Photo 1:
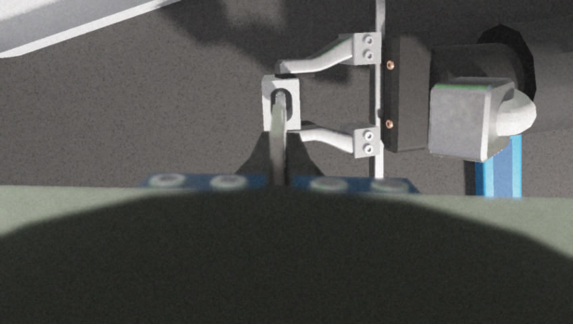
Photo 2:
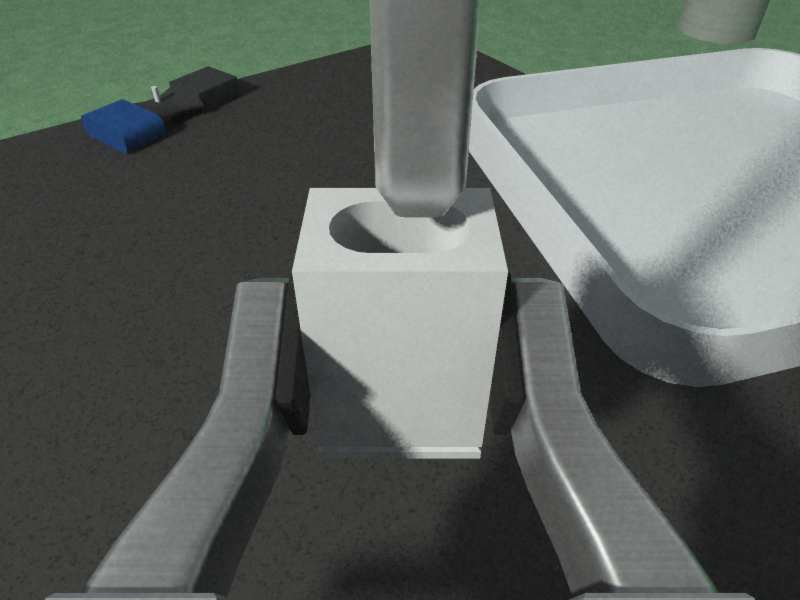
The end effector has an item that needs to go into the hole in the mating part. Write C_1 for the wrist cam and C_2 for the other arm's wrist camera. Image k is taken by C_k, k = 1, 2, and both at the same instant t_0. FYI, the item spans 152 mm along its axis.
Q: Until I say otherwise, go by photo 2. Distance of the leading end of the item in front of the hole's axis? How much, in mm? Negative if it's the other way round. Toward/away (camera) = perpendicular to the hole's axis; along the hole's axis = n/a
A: -0.1
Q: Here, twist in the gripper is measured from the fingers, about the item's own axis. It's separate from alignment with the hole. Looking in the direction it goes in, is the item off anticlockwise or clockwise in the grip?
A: anticlockwise
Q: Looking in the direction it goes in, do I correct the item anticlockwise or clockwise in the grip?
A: clockwise
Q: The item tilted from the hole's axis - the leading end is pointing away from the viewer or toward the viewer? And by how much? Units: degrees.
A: 0 deg
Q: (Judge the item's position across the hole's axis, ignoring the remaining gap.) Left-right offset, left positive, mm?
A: -2.6 mm
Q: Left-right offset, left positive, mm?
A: -2.6 mm
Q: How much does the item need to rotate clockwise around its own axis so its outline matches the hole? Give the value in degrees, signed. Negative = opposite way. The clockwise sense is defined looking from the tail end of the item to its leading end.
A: 0
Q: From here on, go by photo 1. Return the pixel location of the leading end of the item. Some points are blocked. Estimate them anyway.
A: (280,101)
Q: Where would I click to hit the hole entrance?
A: (281,105)
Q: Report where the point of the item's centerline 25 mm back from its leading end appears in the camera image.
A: (280,108)
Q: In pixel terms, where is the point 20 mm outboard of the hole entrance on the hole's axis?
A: (281,111)
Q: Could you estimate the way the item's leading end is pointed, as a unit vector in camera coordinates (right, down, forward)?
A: [-0.01, -0.27, 0.96]
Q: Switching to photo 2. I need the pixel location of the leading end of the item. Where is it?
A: (419,211)
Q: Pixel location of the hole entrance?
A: (400,225)
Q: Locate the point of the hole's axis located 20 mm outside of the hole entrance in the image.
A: (400,77)
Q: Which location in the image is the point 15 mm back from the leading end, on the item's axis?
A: (422,100)
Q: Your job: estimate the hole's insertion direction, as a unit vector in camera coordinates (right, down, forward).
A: [0.00, 0.75, 0.66]
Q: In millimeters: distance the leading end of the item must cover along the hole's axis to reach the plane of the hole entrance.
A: 2.3 mm
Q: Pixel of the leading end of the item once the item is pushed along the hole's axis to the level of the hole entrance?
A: (419,225)
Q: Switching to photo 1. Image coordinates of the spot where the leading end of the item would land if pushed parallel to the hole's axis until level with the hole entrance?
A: (280,100)
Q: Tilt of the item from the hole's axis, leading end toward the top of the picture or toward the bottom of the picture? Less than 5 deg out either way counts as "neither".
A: neither
